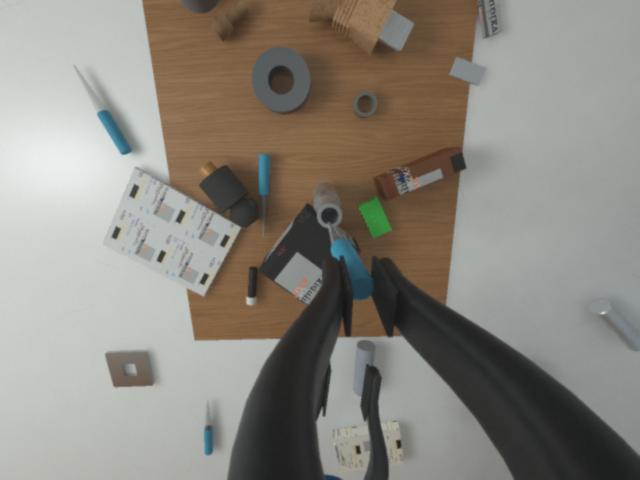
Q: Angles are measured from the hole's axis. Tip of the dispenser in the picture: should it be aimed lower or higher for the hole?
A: lower
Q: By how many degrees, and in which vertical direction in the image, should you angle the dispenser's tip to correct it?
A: 4.2° down
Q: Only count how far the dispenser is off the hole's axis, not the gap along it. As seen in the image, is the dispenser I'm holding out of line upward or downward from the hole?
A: downward
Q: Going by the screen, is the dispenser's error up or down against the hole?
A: The error is down on the screen.
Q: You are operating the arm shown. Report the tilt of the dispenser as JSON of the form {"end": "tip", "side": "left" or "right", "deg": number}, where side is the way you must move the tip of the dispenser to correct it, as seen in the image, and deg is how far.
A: {"end": "tip", "side": "right", "deg": 5.8}
